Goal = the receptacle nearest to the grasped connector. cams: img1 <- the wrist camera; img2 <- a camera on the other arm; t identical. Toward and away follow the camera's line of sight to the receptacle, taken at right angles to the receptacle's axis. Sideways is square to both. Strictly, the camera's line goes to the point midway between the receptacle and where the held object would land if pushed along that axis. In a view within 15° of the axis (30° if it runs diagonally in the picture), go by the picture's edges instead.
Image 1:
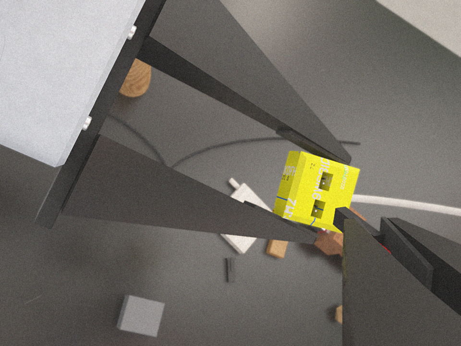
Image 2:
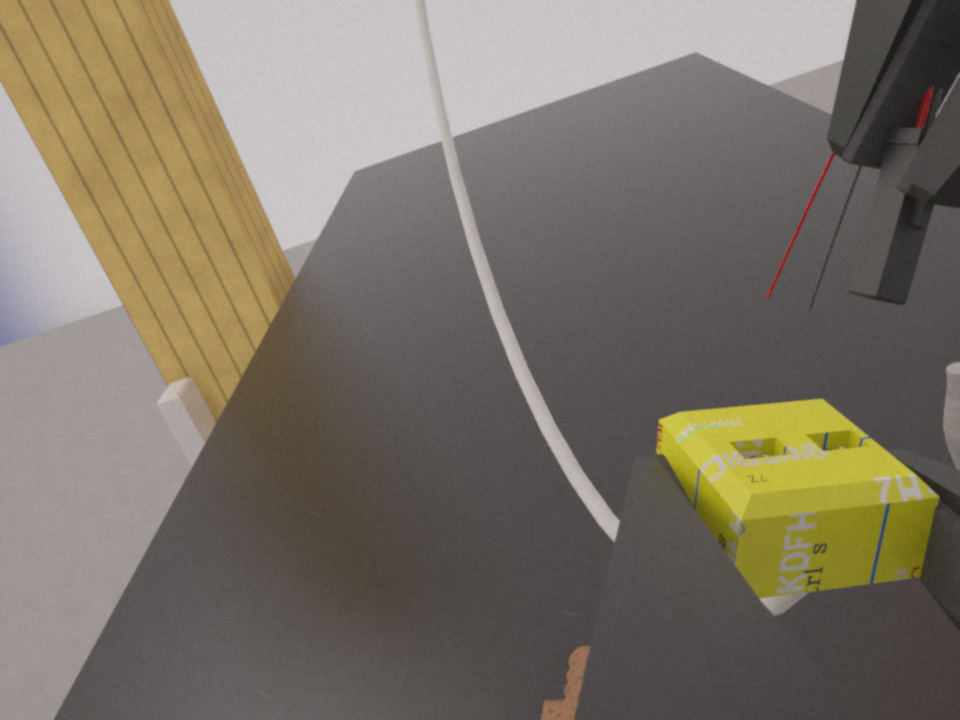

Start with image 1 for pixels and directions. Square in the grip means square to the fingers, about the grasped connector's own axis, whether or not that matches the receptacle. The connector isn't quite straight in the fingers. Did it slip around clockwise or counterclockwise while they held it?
It slipped around clockwise, 5 degrees.

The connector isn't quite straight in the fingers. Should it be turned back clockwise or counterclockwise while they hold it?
It should be turned back counterclockwise, 5 degrees.

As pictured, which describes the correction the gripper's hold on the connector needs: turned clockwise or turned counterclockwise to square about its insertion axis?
It needs to be turned counterclockwise.

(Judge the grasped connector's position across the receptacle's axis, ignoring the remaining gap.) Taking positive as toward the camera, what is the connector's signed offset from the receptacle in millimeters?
+3 mm

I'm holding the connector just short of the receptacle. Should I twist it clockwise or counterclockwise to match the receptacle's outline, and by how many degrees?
Clockwise, 19 degrees.

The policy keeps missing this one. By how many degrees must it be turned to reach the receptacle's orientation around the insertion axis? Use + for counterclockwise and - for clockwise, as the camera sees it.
-19°

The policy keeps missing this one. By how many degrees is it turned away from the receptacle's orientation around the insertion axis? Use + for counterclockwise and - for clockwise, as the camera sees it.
19°

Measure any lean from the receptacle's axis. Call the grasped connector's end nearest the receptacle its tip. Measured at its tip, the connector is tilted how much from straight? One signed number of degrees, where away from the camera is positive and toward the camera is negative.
-14°

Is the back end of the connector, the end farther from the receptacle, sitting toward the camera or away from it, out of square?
Away from it

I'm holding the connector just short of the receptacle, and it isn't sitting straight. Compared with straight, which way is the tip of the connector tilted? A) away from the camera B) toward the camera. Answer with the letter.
B

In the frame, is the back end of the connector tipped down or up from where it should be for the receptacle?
down

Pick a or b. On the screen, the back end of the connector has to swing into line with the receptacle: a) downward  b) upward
b
